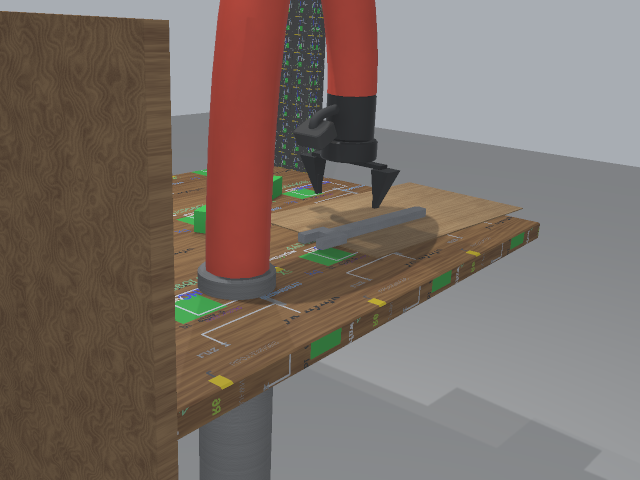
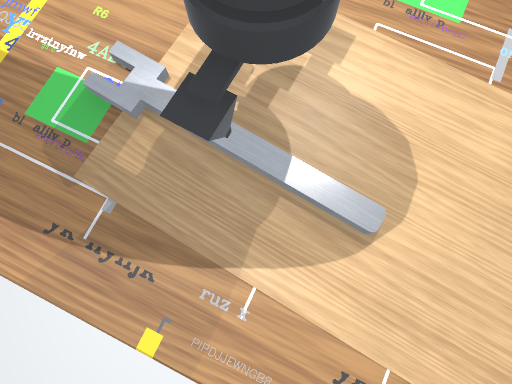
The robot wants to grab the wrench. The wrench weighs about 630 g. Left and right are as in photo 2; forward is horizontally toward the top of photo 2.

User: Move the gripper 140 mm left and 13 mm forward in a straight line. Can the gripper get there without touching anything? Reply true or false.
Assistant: true
